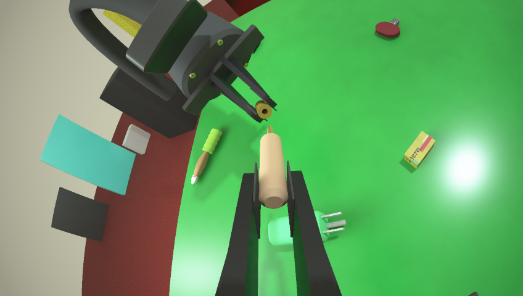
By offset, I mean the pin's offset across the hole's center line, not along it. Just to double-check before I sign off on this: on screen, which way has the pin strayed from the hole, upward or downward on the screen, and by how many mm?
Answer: Downward, 3.7 mm

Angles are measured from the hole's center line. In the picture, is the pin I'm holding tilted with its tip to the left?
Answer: No

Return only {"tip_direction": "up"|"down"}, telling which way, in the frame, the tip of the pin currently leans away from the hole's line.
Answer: {"tip_direction": "up"}

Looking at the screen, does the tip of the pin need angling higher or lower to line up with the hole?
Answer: Lower

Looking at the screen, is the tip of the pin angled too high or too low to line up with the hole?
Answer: Too high
